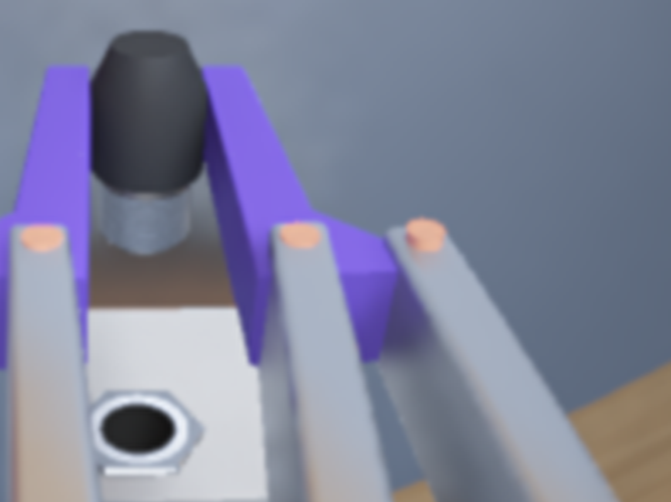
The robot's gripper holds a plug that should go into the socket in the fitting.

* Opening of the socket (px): (138, 428)
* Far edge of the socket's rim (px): (139, 402)
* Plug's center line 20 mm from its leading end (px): (147, 133)
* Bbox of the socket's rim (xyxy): [99, 402, 177, 455]
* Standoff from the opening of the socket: 45 mm
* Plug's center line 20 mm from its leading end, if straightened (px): (147, 133)
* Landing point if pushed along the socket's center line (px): (137, 424)
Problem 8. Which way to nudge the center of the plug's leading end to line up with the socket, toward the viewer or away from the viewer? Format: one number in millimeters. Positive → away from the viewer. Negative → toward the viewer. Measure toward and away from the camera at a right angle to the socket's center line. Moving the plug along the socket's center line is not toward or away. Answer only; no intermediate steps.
-1
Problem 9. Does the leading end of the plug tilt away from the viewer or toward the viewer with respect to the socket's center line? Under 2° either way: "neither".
neither
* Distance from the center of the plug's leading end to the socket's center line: 1 mm
